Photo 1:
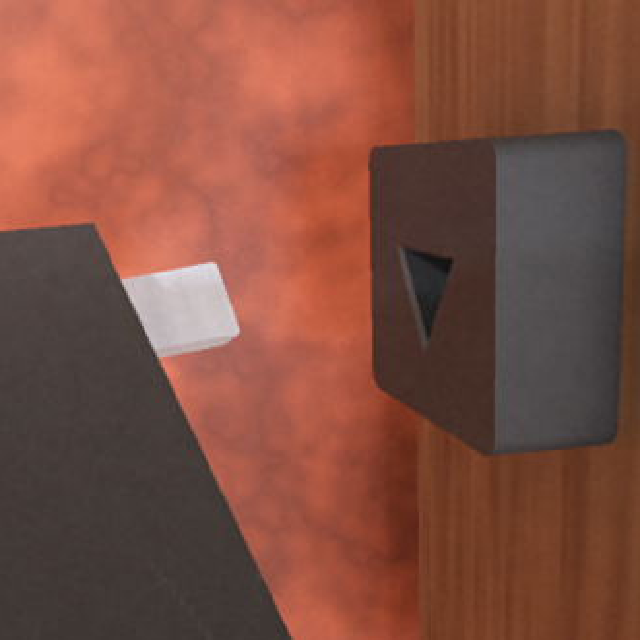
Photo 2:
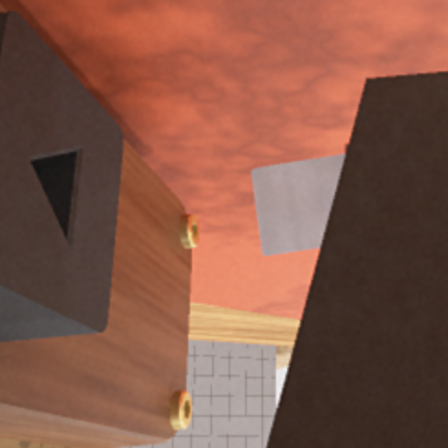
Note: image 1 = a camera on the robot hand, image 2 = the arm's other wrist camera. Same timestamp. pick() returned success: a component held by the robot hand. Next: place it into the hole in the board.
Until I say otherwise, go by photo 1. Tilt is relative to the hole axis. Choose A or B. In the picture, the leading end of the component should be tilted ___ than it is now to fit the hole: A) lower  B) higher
A
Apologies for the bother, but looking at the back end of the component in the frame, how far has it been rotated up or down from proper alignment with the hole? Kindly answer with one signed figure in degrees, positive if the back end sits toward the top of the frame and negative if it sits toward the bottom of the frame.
-6°
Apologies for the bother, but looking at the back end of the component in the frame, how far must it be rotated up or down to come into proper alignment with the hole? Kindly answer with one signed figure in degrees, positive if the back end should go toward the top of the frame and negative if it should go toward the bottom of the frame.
+6°
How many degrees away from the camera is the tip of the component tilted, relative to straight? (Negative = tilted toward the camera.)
-3°
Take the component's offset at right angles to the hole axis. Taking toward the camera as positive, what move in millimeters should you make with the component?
-4.8 mm
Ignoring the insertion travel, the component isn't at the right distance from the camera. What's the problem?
It's too close to the camera.
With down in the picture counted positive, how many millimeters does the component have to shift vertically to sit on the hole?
-0.9 mm
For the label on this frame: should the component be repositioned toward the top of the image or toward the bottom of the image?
Top
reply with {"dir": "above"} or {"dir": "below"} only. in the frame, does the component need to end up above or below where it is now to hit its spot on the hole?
{"dir": "above"}
